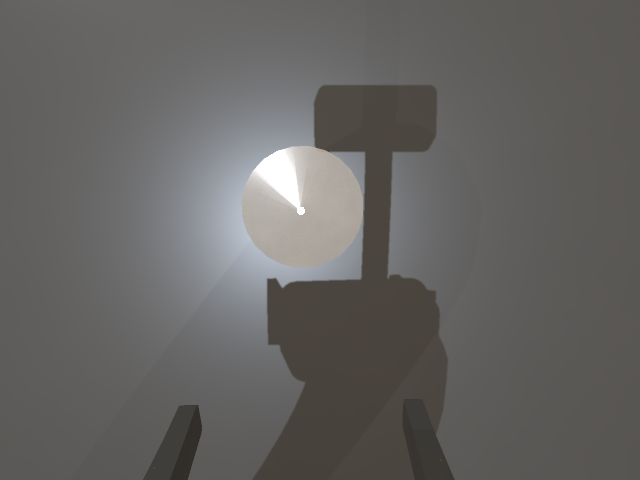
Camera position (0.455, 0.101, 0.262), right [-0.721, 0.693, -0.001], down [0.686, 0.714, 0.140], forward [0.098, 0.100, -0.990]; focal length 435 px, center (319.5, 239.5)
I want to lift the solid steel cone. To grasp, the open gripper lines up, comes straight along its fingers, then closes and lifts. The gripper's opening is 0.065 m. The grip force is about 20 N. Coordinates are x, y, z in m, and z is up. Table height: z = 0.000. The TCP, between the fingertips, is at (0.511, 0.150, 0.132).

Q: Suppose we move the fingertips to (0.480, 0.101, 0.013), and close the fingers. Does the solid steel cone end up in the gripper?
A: No
